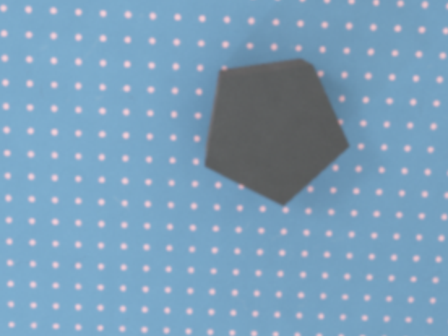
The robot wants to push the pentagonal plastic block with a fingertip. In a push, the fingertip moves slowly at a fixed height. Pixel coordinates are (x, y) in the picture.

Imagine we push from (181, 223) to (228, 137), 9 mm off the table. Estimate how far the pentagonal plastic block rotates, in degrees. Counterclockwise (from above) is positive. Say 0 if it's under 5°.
-16
